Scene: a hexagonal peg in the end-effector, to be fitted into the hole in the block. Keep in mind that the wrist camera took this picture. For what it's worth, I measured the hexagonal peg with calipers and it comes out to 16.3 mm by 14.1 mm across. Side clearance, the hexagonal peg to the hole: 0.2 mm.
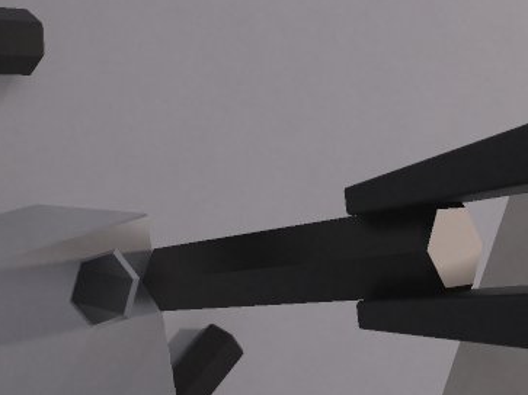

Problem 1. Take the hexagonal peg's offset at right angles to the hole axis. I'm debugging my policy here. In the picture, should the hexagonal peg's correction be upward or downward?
Downward

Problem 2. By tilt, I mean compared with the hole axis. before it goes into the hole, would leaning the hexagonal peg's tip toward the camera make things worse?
no

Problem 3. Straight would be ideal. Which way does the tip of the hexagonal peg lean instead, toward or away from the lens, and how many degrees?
Away from the lens, 4°

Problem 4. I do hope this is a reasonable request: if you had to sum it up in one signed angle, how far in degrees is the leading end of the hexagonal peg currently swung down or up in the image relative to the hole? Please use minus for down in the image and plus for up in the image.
-9°

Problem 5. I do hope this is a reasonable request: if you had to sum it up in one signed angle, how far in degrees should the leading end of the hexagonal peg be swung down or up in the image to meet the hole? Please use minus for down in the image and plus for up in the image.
+9°

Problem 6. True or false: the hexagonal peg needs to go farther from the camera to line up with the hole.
False

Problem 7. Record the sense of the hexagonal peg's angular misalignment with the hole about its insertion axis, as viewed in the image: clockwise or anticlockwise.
clockwise

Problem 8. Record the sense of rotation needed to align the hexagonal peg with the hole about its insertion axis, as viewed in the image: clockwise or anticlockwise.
anticlockwise
